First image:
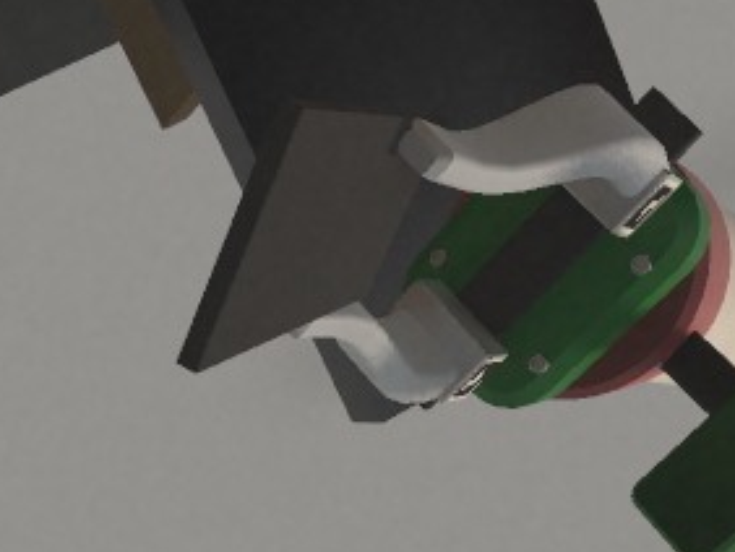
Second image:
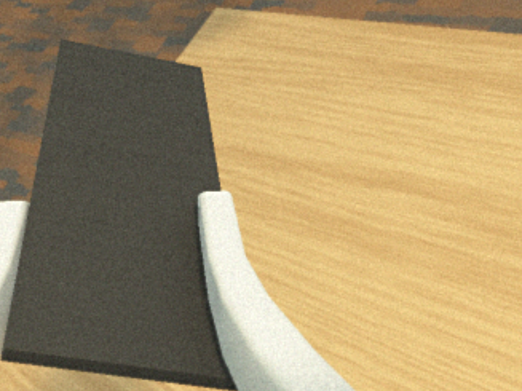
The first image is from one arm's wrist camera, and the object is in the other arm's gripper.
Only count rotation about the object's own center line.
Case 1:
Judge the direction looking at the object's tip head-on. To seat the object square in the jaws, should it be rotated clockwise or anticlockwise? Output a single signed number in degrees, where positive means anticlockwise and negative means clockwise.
-17

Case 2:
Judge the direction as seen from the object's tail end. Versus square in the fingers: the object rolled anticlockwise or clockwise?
Clockwise

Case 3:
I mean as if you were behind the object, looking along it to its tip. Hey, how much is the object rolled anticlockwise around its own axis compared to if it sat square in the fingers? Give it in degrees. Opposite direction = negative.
-17

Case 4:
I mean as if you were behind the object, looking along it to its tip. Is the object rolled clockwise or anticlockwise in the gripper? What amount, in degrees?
Clockwise, 17°
